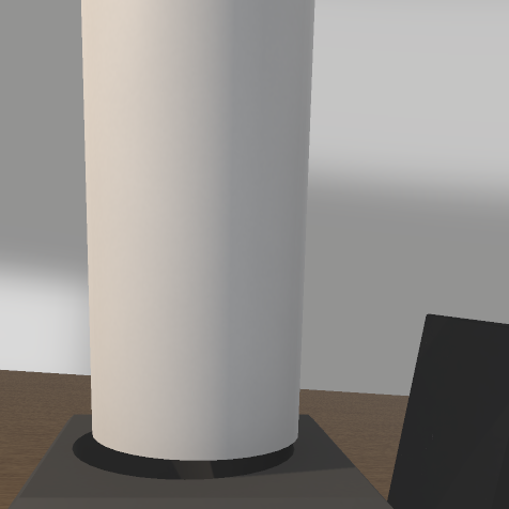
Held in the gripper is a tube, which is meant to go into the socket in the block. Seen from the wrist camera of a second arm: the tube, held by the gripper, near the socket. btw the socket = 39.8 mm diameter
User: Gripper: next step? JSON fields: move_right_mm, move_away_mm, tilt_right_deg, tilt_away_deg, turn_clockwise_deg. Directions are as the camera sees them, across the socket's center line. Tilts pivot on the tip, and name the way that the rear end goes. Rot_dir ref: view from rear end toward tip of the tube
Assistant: {"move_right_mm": -2.1, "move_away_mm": 1.5, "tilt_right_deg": 0, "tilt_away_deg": 0, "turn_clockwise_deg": 0}
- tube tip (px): (194, 430)
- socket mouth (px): (183, 443)
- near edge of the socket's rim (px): (181, 479)
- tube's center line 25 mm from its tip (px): (195, 288)
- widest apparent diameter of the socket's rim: 222 px
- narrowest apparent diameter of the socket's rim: 61 px
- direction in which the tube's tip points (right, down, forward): [0.00, 0.98, 0.20]
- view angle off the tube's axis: 75°
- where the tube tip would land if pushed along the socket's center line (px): (194, 446)
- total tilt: 0°
